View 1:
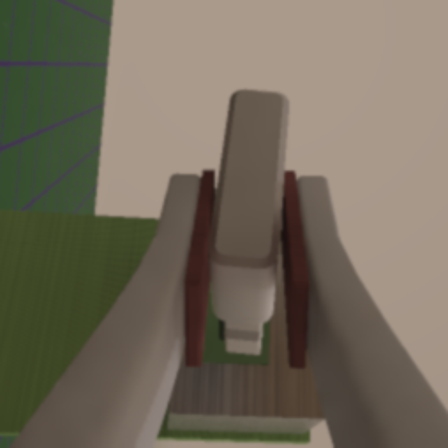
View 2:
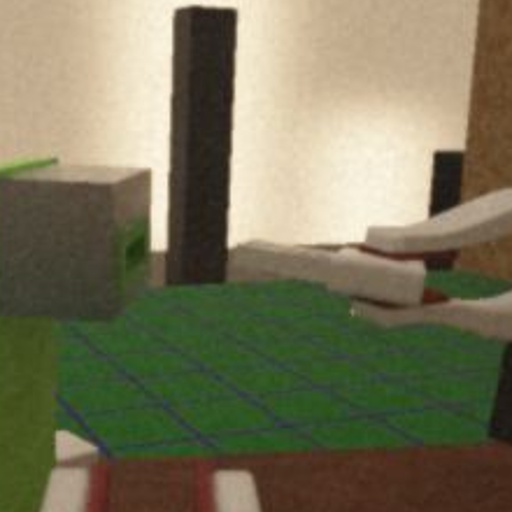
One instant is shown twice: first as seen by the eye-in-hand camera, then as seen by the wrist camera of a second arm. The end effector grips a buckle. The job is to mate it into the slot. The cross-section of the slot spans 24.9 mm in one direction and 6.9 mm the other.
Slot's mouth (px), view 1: (236, 281)
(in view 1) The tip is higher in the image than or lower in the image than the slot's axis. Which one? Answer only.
Lower
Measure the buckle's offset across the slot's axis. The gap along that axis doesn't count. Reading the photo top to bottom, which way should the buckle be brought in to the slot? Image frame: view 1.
Toward the top
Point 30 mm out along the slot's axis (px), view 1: (250, 236)
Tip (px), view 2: (242, 252)
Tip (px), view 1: (248, 292)
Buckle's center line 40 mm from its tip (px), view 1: (251, 183)
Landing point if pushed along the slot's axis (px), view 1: (236, 324)
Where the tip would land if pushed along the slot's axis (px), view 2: (143, 246)
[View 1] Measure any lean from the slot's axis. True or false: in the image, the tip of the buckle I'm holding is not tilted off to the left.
True
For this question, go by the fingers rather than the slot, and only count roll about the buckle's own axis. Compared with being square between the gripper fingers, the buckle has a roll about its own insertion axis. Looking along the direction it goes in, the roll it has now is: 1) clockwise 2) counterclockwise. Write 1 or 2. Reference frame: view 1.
1
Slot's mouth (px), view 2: (136, 253)
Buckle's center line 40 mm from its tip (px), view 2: (402, 279)
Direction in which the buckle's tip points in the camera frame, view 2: [-0.95, -0.18, 0.25]
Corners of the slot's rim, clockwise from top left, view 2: (125, 247), (145, 232), (145, 258), (125, 276)
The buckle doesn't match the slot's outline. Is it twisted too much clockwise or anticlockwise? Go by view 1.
clockwise
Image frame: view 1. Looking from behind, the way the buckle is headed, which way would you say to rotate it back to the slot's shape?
Counterclockwise.
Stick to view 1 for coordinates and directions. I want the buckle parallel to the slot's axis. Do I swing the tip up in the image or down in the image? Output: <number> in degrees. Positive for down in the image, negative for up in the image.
-7
